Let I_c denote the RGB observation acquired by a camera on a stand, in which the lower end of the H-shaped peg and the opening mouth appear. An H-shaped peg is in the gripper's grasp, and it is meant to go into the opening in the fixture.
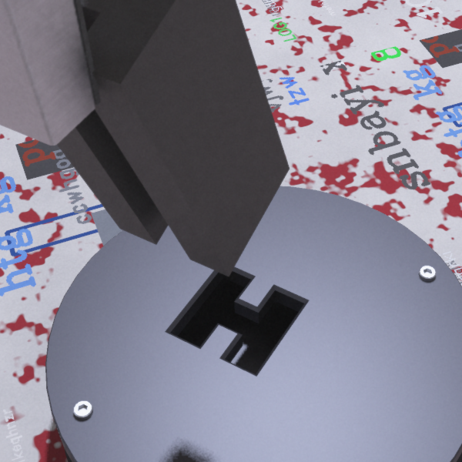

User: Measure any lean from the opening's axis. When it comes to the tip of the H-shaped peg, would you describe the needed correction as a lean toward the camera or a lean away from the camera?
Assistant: Toward

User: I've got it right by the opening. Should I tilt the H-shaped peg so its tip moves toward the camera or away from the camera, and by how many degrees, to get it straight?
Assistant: Tip toward the camera, 16°

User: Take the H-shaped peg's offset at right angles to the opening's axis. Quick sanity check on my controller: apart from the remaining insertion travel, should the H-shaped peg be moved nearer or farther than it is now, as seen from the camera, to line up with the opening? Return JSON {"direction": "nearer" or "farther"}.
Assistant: {"direction": "farther"}

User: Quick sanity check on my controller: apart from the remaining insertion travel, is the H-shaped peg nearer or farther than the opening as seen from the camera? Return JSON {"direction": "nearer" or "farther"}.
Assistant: {"direction": "nearer"}

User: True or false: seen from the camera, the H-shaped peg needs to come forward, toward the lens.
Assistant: False

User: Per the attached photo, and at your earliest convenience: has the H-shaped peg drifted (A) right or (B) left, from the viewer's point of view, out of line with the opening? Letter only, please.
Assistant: B

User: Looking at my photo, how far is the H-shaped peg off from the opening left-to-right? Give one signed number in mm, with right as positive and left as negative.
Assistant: -6.1 mm

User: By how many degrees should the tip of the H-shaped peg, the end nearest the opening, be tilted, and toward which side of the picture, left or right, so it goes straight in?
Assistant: 11° to the left
